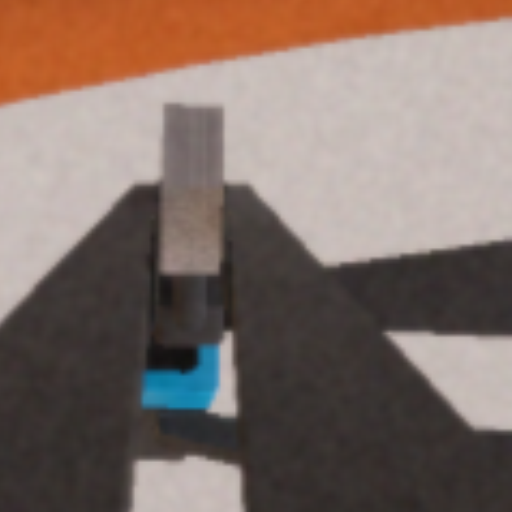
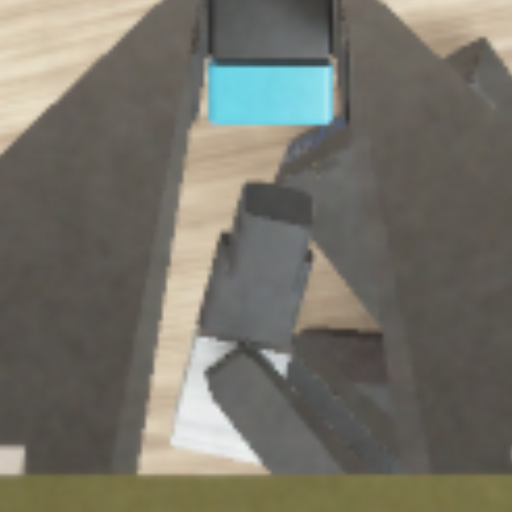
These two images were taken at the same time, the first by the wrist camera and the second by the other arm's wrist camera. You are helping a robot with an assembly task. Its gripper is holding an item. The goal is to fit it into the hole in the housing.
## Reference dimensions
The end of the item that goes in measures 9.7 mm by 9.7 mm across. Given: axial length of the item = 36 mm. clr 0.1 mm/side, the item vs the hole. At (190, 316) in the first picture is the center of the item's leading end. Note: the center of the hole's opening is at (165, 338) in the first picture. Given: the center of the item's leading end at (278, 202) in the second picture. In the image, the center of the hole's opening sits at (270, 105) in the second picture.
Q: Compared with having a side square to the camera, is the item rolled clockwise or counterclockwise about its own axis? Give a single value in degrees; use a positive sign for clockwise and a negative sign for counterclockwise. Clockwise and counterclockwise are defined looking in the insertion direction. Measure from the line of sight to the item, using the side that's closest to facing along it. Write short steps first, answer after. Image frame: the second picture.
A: Across its tip, its midline runs from (244, 195) to (312, 210)
Square to the camera, that would run from (244, 192) to (312, 212)
So it's rolled about 8° clockwise
=> 8
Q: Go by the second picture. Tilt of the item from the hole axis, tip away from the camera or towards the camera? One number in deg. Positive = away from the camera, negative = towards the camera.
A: -7
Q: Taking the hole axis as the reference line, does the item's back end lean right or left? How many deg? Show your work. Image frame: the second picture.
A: Tip at (278, 202)
30 mm back along its center line: (226, 399)
If it were straight, that would be at (278, 420)
The difference has a component of 52.7 px left
At about 7.5 px/mm, that's 52.7 / 7.5 = 7.0 mm
Its back end leans asin(7.0 / 30) = 13° that way, so its tip points right
=> left, 13 degrees
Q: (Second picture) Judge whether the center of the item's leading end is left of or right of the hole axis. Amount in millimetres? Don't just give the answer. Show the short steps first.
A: Tip at (278, 202), hole at (270, 105)
Gap along the axis ≈ 12.4 mm
Pushed straight in, it lands at (278, 110)
Its miss has a component of 8.0 px right
Scale that way ≈ 7.74 px/mm
Offset = 8.0 / 7.74 = 1.0 mm
=> right, 1.0 mm
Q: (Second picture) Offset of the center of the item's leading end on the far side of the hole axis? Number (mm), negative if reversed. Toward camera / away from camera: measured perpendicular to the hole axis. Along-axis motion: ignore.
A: -2.0
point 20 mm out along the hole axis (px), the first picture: (182, 288)
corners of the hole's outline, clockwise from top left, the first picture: (132, 302), (200, 306), (199, 374), (129, 370)
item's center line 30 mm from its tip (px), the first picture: (192, 177)
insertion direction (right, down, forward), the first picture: [-0.14, 0.51, 0.85]
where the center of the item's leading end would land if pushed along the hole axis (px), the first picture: (179, 345)
